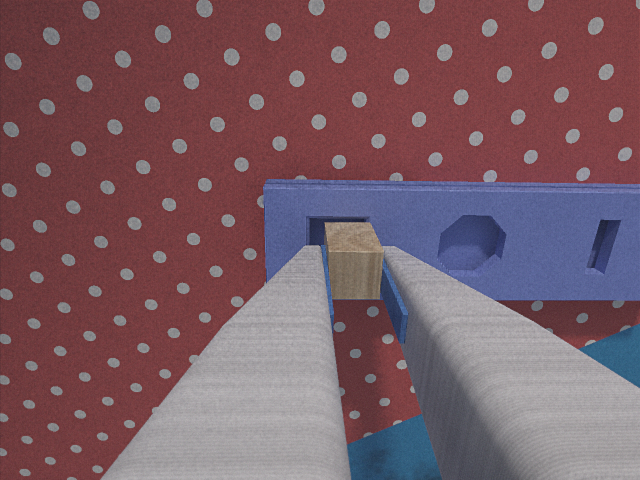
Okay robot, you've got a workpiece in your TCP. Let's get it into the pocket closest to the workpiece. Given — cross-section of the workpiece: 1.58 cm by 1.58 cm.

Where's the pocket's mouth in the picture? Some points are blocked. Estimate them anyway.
[337, 245]
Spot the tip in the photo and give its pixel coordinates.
[346, 243]
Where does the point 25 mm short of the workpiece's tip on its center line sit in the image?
[354, 275]
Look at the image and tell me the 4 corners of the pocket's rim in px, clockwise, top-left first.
[309, 219], [366, 219], [362, 271], [308, 270]
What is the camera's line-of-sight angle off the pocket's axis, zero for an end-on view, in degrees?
22.6°
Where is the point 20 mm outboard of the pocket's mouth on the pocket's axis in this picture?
[341, 270]
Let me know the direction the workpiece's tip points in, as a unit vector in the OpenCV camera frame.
[-0.03, -0.37, 0.93]
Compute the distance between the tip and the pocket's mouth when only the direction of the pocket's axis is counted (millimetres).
1.2 mm
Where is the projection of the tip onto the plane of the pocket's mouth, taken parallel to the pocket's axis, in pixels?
[346, 242]
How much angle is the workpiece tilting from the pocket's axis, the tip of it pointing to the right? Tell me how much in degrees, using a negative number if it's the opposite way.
-0.1
